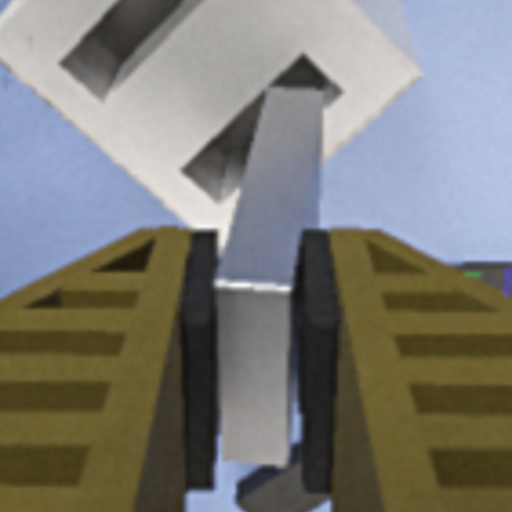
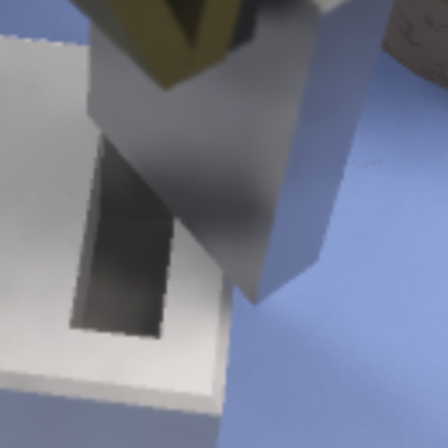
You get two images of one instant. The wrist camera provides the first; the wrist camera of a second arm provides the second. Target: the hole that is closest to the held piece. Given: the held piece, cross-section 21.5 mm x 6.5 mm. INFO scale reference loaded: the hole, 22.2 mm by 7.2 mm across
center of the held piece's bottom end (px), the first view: (295, 168)
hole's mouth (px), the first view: (259, 132)
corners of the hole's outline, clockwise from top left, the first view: (178, 170), (303, 51), (345, 92), (219, 206)
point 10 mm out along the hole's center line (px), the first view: (255, 165)
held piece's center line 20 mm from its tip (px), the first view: (276, 264)
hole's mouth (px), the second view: (130, 219)
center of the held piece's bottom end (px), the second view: (200, 188)
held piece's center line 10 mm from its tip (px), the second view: (209, 120)
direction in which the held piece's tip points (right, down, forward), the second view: [-0.04, 0.45, 0.89]
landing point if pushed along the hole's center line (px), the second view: (196, 217)
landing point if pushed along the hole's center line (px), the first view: (295, 155)

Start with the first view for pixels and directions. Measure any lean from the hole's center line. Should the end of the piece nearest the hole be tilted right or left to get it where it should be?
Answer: left

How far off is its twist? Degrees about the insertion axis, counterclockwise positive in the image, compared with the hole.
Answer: +44.3

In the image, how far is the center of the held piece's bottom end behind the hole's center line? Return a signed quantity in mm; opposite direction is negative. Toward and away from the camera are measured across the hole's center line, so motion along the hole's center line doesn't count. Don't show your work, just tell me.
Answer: 2.8

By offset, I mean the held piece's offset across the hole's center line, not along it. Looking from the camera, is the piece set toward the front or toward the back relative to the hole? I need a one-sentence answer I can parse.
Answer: It is set toward the back.

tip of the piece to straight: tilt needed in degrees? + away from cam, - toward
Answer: +5.7°

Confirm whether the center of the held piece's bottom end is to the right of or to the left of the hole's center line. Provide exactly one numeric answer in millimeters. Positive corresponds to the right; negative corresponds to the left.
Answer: 4.6

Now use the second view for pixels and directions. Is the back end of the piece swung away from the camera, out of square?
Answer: No

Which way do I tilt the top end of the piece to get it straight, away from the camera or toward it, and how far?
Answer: Away from the camera, 7.4 degrees
